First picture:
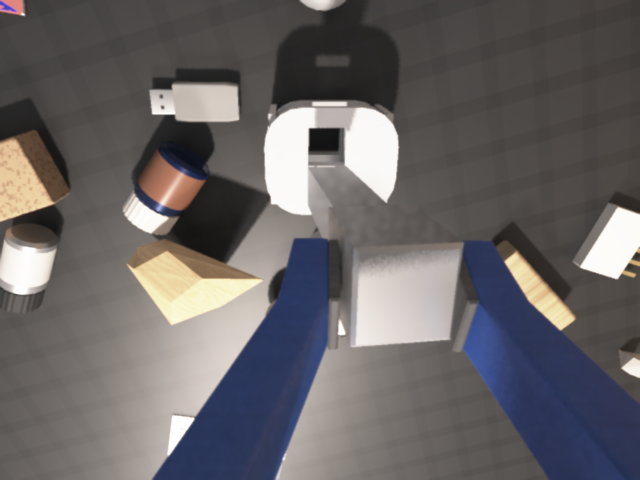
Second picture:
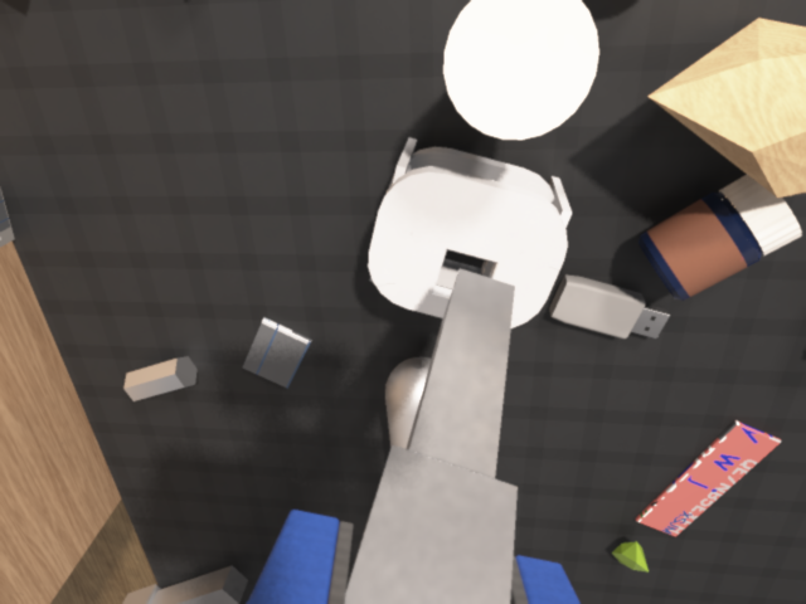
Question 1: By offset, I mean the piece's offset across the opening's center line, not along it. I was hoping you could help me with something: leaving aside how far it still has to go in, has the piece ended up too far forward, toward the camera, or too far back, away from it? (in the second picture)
forward
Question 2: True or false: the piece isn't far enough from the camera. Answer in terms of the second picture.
True
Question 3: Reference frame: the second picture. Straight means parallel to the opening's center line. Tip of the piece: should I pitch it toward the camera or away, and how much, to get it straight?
Away, 2°
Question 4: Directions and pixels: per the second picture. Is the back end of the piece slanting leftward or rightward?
It slants leftward.
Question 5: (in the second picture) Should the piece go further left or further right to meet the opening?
left
